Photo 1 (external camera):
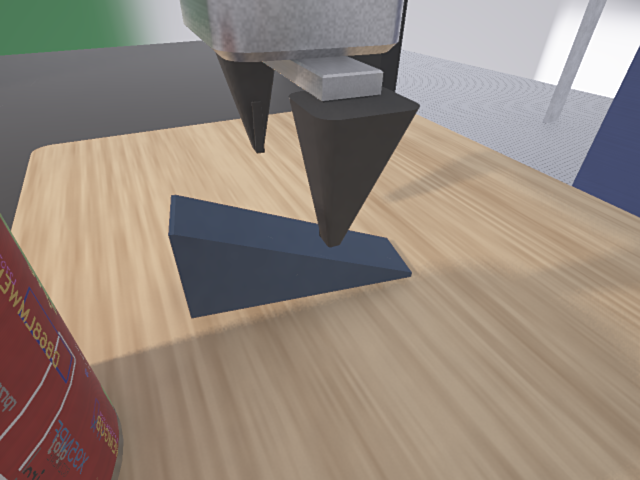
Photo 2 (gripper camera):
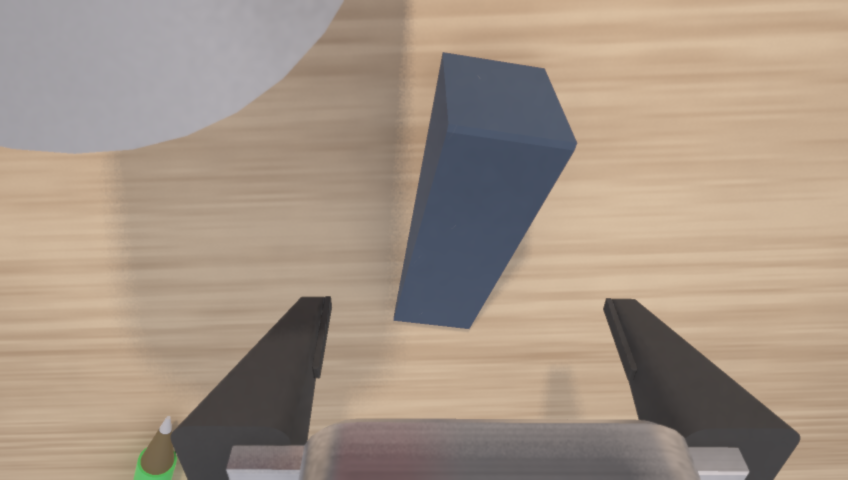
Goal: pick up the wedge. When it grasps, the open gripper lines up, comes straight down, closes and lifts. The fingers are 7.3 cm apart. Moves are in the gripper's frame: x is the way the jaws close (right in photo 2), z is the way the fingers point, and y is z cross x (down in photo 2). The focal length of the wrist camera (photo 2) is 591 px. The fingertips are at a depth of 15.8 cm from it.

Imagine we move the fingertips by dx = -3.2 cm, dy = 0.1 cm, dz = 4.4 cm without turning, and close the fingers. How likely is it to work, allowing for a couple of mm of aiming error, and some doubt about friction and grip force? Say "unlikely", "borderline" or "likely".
unlikely
